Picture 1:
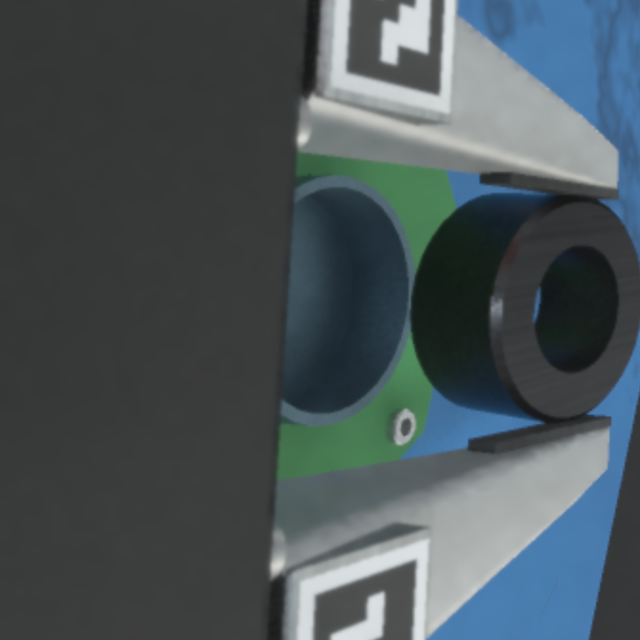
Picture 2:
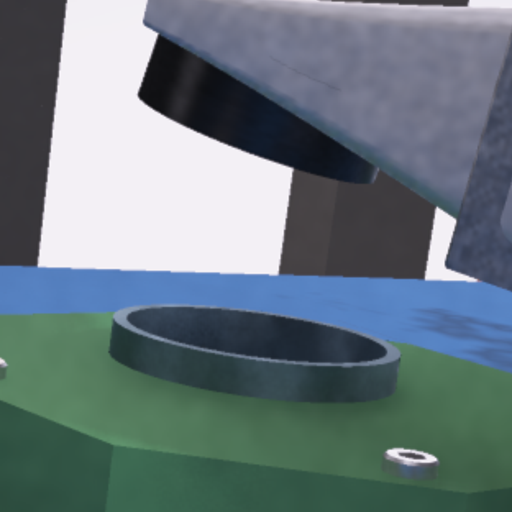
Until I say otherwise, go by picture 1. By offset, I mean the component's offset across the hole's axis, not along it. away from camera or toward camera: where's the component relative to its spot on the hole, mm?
away from camera, 4.0 mm
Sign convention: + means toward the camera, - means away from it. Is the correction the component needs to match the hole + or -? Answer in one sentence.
The correction is +.
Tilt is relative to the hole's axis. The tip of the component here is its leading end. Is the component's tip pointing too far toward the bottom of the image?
No
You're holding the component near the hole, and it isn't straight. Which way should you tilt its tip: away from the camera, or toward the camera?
toward
